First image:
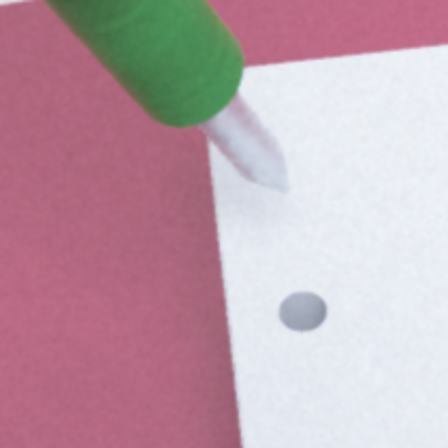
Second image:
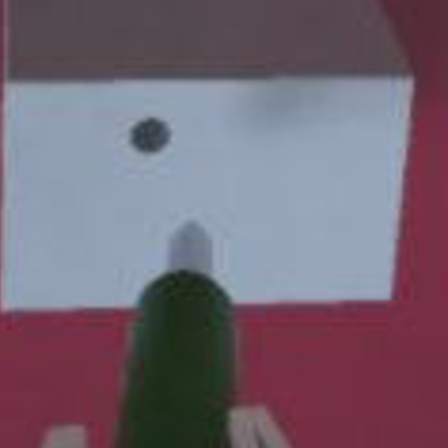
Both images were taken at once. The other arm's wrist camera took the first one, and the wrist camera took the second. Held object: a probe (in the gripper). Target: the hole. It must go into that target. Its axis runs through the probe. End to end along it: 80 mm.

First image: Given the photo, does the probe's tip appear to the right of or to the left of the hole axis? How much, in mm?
0 mm

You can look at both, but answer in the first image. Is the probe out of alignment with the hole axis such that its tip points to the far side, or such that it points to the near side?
Far side

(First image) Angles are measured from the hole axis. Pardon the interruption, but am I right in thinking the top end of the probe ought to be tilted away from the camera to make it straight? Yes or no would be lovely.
Yes

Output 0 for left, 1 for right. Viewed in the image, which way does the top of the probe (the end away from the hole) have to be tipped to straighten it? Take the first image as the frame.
1

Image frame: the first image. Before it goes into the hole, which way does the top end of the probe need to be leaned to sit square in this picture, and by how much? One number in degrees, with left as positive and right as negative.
-17.1°

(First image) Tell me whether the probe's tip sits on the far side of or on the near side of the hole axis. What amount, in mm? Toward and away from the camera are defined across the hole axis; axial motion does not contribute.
4 mm to the far side

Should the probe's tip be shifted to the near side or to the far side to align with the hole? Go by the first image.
Near side
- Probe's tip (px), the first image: (286, 190)
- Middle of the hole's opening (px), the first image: (302, 311)
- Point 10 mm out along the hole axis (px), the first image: (297, 263)
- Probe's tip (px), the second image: (193, 222)
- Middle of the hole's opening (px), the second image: (150, 136)
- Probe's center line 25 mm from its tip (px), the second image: (186, 306)
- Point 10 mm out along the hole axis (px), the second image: (156, 180)
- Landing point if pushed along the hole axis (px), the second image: (177, 134)
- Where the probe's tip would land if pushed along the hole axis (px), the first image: (297, 284)
